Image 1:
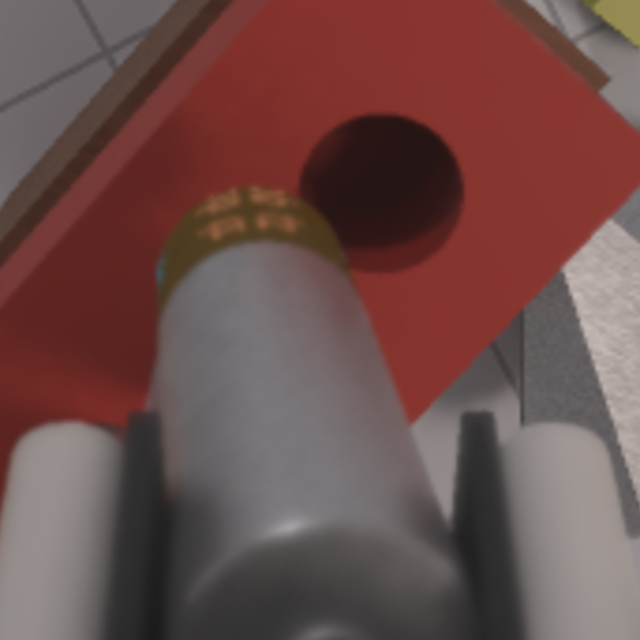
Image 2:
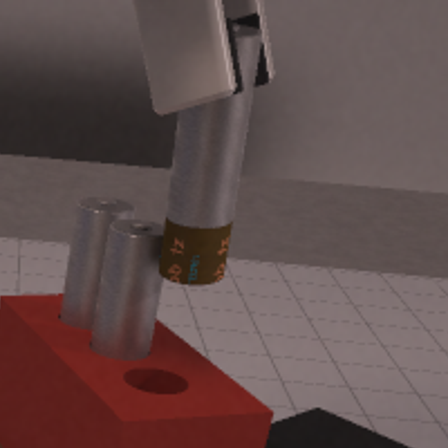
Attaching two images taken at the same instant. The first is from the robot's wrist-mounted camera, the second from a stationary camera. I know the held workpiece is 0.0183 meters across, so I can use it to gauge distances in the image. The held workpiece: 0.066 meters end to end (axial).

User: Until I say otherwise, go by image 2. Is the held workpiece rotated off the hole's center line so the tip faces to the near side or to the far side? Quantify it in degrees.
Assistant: far side, 4.4°
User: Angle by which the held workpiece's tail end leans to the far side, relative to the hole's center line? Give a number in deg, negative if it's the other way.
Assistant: -4.4
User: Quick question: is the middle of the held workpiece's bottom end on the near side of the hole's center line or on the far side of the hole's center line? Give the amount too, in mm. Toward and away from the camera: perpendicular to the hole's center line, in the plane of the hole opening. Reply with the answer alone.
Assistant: far side, 14 mm
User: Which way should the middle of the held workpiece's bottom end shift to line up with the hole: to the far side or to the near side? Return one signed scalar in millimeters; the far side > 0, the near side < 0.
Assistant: -14
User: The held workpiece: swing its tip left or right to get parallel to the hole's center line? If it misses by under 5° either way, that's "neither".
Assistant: neither
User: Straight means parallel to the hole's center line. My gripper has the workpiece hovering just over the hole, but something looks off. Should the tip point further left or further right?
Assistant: Further left.
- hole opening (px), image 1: (380, 194)
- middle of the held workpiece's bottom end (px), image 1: (251, 276)
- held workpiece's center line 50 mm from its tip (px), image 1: (302, 535)
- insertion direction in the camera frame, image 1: [0.00, -0.23, 0.97]
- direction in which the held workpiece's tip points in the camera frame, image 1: [-0.09, -0.26, 0.96]
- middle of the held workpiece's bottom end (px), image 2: (191, 274)
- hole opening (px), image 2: (155, 380)
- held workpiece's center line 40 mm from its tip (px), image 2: (211, 131)
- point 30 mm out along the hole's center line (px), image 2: (175, 281)
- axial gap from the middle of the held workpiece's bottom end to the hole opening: 28 mm
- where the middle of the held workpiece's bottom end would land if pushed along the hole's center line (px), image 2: (172, 366)
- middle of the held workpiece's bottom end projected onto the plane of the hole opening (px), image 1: (257, 199)
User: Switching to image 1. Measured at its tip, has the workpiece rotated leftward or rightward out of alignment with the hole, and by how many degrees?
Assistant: Leftward, 5.1°
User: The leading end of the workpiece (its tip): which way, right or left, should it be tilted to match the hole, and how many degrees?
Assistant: Right, 5.1°
